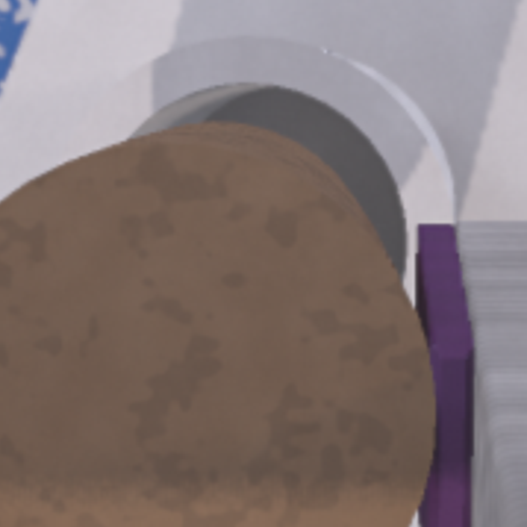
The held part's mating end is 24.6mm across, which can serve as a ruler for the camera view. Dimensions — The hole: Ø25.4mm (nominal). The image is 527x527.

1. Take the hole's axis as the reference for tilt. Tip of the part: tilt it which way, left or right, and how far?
4° to the right
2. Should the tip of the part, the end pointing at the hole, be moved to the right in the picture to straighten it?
Yes
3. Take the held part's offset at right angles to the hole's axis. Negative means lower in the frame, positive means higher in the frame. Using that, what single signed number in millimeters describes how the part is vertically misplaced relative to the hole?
-1.4 mm
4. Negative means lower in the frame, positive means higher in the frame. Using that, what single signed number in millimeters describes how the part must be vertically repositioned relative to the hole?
+1.4 mm
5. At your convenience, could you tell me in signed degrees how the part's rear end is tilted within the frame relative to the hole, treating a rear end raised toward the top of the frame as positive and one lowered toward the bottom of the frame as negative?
-3°
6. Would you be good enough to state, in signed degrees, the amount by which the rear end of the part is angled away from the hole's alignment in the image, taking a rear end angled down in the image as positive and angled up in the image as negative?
+3°
